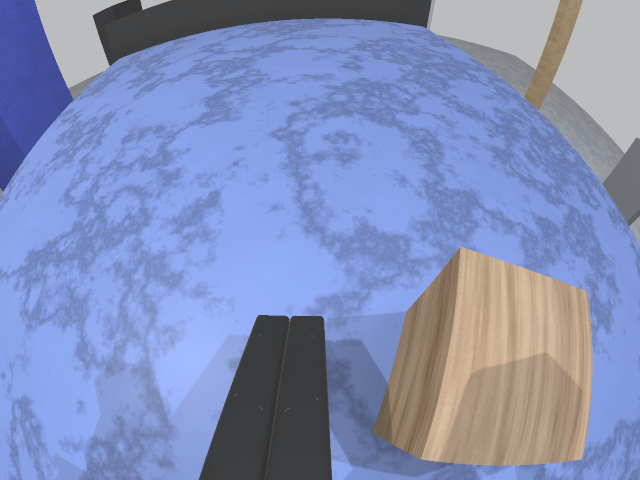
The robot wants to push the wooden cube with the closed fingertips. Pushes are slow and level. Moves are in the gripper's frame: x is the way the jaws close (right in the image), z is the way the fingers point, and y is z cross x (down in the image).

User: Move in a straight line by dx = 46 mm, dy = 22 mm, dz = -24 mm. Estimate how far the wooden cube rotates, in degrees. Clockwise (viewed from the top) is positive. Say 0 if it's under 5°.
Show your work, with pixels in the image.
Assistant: The push goes from [290, 330] to [419, 409].
In the image, it goes mostly right.
The center of mass is at [483, 376]. Projected to the push's height, it's at [477, 377].
The push's line passes below the center of mass.
Pushing right, below the center of mass, turns it counterclockwise.
Answer: -32
